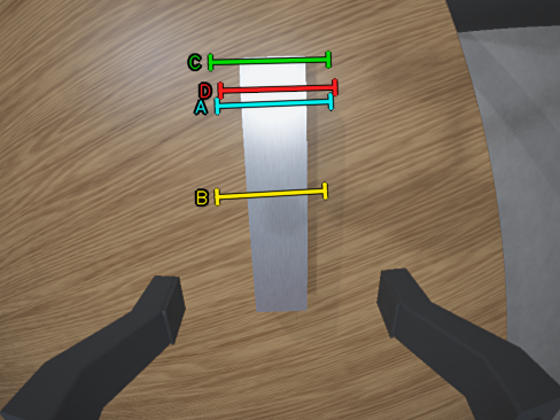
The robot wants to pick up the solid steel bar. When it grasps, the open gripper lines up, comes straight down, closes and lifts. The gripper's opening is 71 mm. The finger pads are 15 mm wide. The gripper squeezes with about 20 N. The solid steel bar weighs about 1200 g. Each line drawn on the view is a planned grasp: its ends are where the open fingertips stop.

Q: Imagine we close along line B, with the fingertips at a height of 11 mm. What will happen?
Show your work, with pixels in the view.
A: Open fingertips: [217, 197] and [325, 190]
Way in: clear.
The fingers overlap it by 13 mm from their tips.
Width at the pads: 36 mm
Once gripped, the pads press on it head-on.
Weight: about 1200 g
Center of mass: [277, 194], 1 mm horizontally from the middle of where it's gripped
The pads can hold that.
Answer: It's held firmly, and lifts cleanly.
